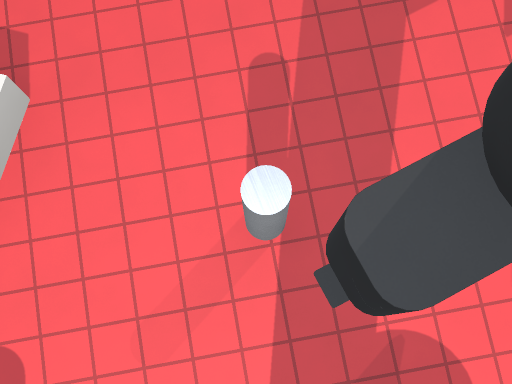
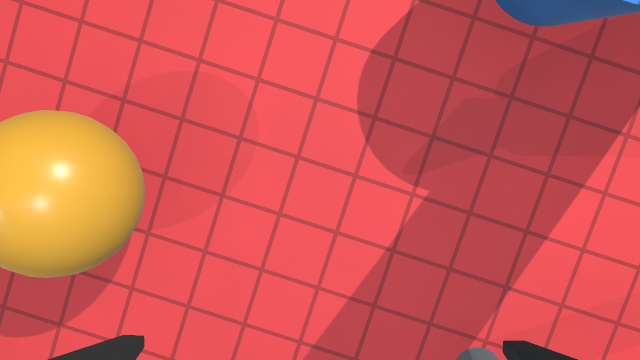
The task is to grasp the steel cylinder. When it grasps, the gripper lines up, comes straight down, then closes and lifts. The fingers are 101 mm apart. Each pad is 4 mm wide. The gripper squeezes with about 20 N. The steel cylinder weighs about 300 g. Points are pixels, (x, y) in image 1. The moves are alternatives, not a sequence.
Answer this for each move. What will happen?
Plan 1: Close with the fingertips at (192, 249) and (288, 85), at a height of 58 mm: The fingers miss it, and close on air.
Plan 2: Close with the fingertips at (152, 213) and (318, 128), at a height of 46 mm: The fingers miss it, and close on air.
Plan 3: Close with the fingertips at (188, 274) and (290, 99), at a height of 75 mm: It slips out as the fingers close.
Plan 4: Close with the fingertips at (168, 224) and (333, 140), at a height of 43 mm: It slips out as the fingers close.
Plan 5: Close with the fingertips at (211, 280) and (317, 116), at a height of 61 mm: It's held firmly, and lifts cleanly.
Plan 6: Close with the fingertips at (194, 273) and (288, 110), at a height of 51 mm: It slips out as the fingers close.
